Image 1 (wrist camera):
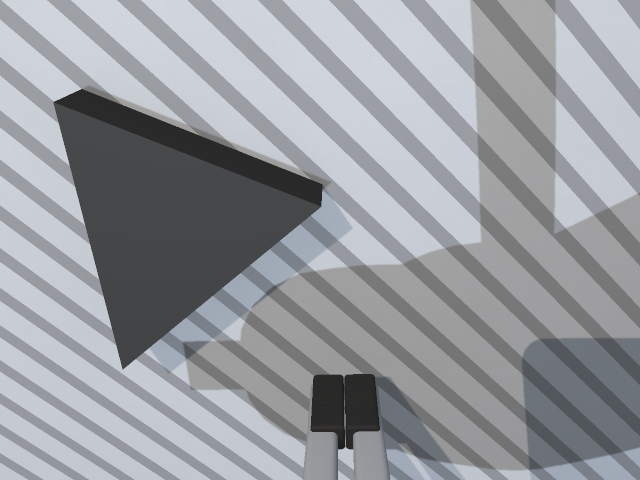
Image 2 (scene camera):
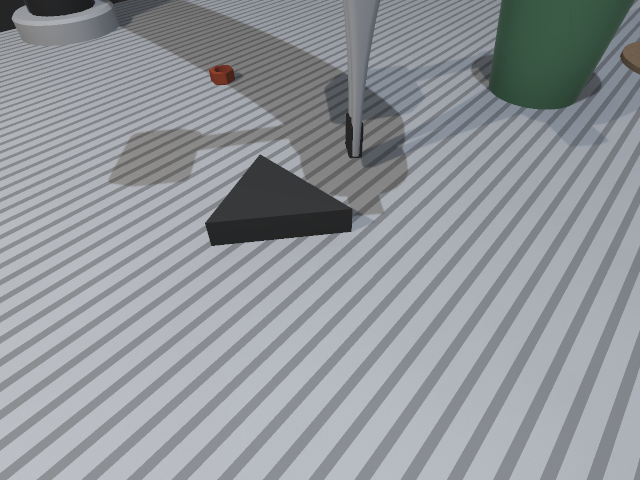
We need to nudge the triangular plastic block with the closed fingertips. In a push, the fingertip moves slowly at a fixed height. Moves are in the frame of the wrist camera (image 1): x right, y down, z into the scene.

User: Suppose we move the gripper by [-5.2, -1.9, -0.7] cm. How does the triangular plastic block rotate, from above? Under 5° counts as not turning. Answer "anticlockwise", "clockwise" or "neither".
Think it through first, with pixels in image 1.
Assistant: The push goes from [344, 384] to [127, 313].
In image 1, it goes mostly left.
The center of mass is at [174, 223]. Projected to the push's height, it's at [171, 228].
The push's line passes below the center of mass.
Pushing left, below the center of mass, turns it clockwise.
Answer: clockwise
